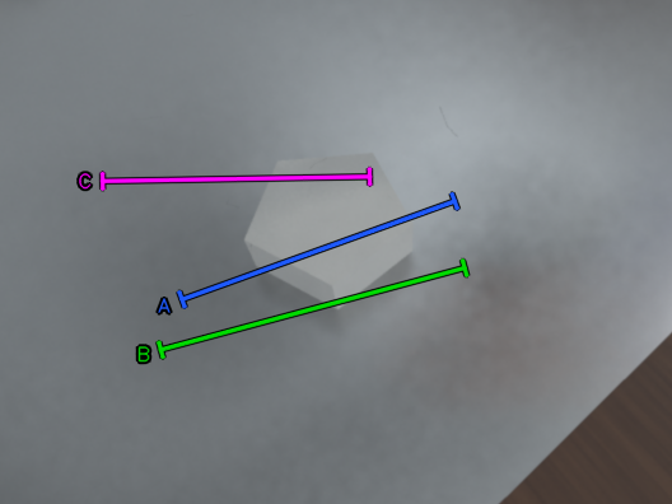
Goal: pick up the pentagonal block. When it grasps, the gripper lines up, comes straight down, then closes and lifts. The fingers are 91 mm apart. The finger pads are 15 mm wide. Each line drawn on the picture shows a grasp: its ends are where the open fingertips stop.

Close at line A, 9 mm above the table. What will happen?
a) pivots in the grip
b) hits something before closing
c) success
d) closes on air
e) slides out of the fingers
c
